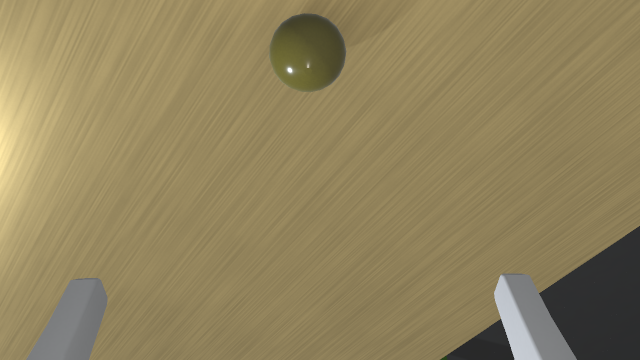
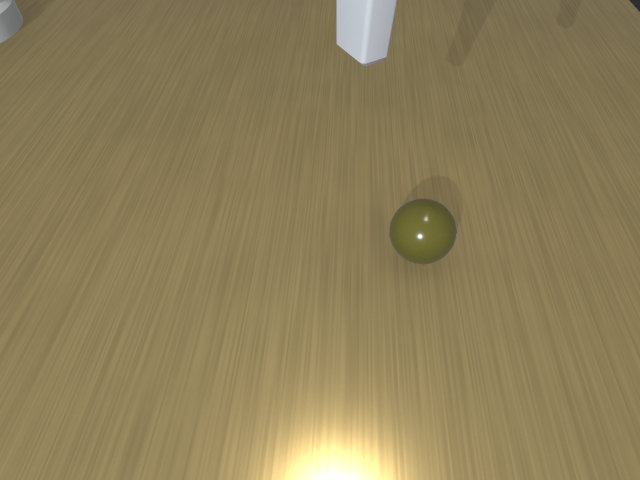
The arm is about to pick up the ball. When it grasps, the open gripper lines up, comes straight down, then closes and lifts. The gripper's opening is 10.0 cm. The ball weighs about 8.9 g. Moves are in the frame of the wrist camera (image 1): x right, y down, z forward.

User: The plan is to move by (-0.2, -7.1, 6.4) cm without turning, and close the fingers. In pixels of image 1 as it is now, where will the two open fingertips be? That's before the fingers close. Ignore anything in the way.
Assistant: (169, 63) and (433, 64)

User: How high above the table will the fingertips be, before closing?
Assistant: 2.7 cm

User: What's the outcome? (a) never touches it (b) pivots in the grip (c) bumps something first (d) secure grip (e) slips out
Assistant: e

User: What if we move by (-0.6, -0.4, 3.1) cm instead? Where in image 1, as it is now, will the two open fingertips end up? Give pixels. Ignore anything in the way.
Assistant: (126, 255) and (444, 252)

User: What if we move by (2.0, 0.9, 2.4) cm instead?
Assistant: (204, 301) and (535, 296)
